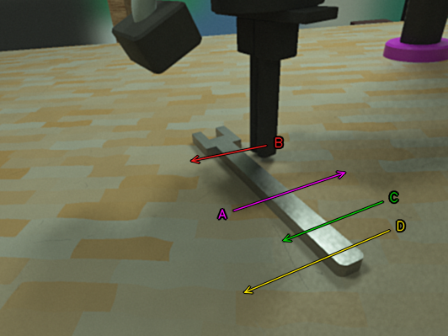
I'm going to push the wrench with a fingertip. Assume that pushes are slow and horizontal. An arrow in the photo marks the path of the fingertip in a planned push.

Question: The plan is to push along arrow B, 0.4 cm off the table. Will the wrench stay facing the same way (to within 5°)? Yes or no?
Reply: No
